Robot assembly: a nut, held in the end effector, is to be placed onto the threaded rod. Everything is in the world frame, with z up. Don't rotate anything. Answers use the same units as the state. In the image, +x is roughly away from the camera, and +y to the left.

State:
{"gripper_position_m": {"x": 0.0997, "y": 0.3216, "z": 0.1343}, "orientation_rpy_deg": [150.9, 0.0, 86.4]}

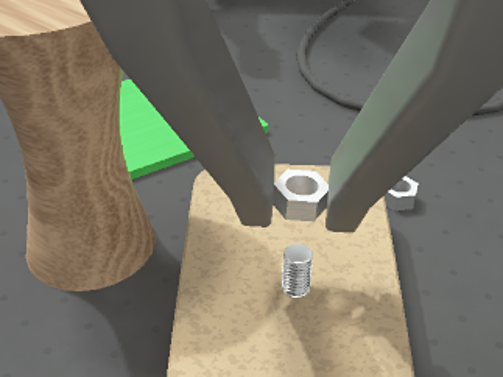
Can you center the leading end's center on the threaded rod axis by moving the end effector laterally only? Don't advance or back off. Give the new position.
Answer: {"x": 0.0934, "y": 0.3214, "z": 0.1343}

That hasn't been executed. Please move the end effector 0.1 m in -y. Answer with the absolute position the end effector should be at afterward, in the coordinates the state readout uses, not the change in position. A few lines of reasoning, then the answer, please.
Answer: Now at {"x": 0.0997, "y": 0.3216, "z": 0.1343}
Move by {"x": 0.0000, "y": -0.1000, "z": 0.0000}
x: 0.0997 + 0.0000 = 0.0997
y: 0.3216 - 0.1000 = 0.2216
z: 0.1343 + 0.0000 = 0.1343
Answer: {"x": 0.0997, "y": 0.2216, "z": 0.1343}
